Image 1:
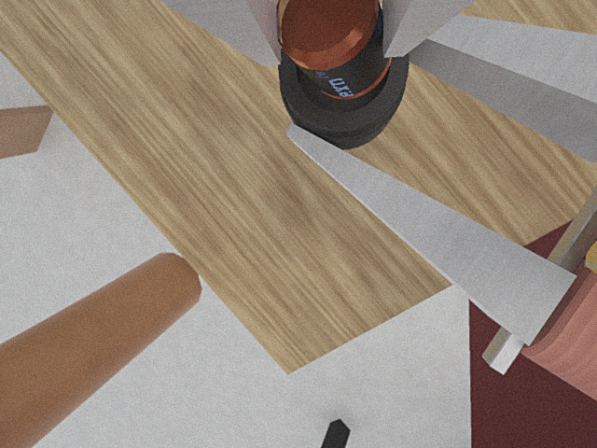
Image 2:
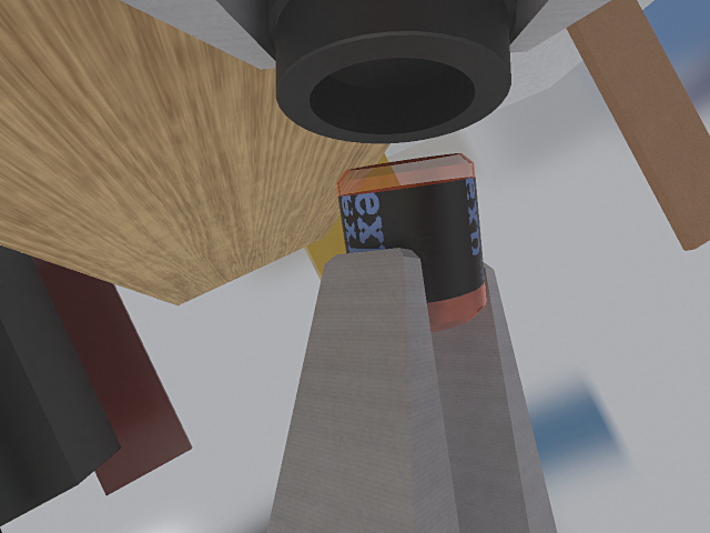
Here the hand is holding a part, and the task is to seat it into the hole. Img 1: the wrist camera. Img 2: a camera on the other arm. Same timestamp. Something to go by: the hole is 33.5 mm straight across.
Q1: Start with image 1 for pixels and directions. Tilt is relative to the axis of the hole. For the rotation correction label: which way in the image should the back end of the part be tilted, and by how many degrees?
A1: Right, 17°

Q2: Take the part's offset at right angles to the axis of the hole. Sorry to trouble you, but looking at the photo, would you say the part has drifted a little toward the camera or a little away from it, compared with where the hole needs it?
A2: toward

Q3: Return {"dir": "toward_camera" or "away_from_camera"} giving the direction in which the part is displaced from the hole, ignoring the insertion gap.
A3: {"dir": "toward_camera"}

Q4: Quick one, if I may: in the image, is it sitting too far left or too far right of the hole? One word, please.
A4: right

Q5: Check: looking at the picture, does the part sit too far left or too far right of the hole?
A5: Too far right

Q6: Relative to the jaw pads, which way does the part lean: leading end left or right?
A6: Right

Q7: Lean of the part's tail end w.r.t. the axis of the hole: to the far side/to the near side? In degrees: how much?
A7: Far side, 2°

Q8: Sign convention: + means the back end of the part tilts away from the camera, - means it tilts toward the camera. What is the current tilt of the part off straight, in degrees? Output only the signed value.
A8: +2

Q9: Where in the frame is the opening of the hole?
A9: (342, 65)

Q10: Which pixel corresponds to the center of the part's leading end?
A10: (351, 60)

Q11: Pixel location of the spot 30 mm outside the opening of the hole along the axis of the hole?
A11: (344, 23)

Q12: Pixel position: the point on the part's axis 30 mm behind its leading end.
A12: (320, 8)

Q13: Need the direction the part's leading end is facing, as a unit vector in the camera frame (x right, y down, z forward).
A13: [0.38, 0.02, 0.92]

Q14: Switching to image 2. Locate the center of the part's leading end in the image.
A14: (402, 162)

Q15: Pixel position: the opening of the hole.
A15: (391, 103)

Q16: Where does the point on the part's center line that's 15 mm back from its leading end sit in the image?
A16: (411, 238)

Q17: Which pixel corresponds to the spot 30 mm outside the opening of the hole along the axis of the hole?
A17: (394, 247)

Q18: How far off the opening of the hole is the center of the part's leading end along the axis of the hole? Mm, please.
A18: 13.9 mm

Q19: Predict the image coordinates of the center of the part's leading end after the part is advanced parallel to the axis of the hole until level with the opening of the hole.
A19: (400, 93)

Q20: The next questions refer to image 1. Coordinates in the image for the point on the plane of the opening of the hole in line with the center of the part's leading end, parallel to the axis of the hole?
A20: (349, 75)
